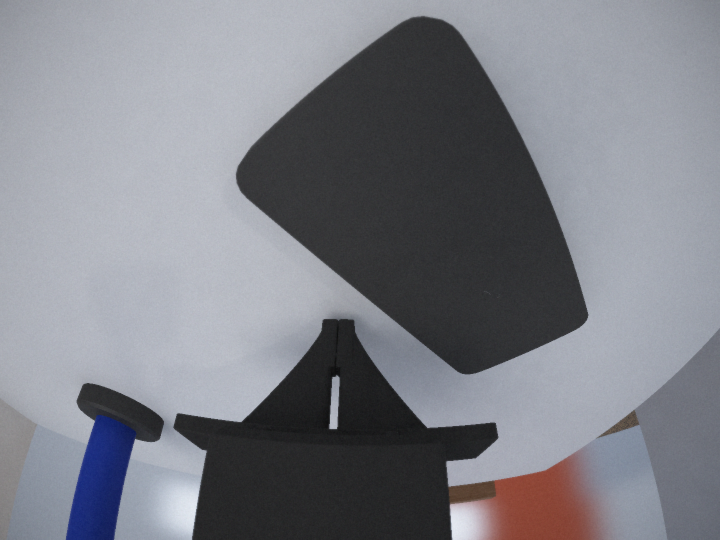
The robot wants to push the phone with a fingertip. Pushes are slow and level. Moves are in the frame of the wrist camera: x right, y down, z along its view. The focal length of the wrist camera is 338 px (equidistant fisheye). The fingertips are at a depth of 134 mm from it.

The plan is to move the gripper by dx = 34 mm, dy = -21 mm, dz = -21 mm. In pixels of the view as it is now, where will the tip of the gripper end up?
(436, 274)

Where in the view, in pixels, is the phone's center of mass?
(463, 260)

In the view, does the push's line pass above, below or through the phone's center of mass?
Through it

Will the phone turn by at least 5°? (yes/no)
no

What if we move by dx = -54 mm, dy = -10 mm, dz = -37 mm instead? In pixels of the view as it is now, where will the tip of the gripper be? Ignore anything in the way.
(167, 307)
